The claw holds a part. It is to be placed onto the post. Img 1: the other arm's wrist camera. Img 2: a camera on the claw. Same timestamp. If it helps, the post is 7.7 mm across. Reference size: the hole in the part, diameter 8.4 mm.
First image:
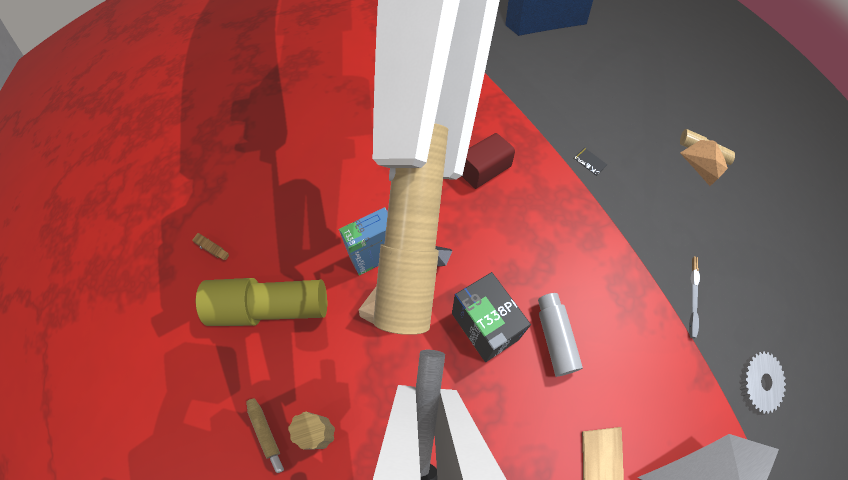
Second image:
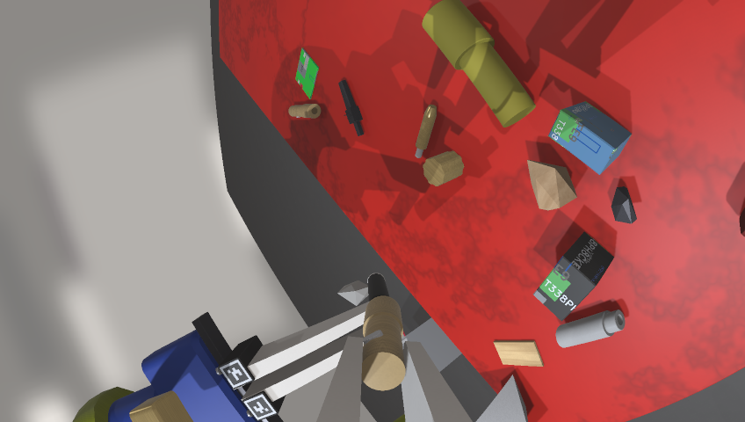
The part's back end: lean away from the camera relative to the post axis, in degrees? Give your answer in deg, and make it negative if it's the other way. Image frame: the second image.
1
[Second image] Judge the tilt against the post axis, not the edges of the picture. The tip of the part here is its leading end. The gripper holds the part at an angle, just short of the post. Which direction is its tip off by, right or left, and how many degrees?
Right, 4 degrees
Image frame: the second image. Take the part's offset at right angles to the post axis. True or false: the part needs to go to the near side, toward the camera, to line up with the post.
False
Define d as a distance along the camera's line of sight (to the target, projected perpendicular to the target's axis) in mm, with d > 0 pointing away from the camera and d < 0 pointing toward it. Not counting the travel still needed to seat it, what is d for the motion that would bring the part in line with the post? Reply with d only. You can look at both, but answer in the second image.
11
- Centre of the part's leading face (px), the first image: x=401, y=325
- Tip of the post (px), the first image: x=432, y=353
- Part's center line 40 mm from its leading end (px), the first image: x=415, y=196
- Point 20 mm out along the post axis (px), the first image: x=440, y=289
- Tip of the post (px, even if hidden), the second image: x=384, y=328
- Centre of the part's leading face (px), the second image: x=383, y=312
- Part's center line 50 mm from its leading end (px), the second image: x=382, y=357
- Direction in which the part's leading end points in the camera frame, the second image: [0.03, -0.05, 1.00]
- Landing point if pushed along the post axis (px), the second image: x=382, y=308
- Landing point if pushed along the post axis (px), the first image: x=399, y=345
